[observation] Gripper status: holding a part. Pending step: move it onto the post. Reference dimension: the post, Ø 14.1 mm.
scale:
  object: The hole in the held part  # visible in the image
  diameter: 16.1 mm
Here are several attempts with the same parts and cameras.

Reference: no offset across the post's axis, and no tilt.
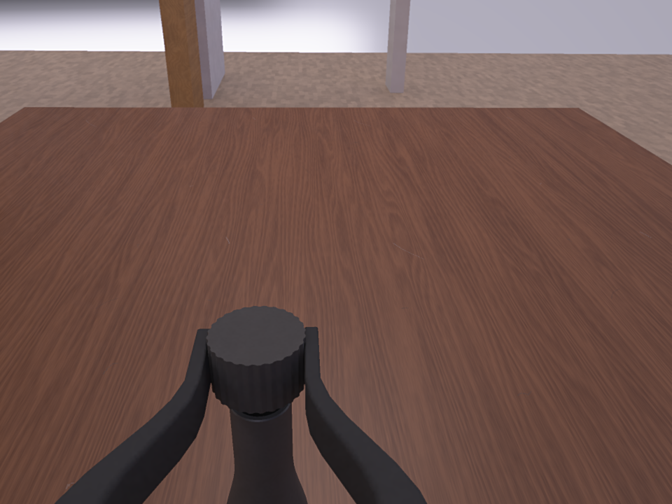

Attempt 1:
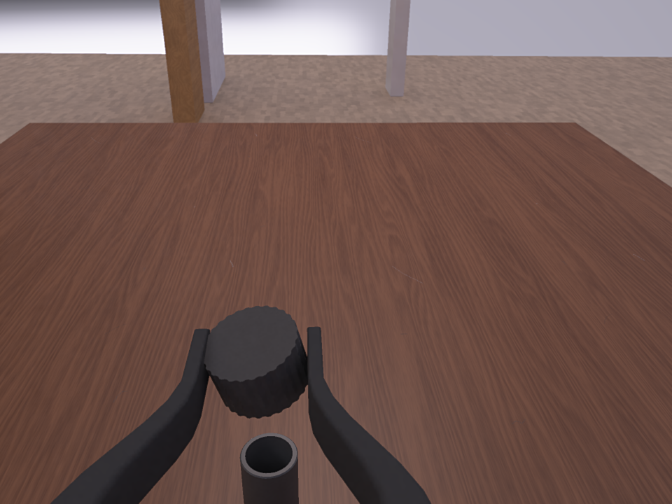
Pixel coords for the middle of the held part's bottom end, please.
(265, 378)

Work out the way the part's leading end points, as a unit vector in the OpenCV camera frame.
[0.19, 0.76, 0.62]
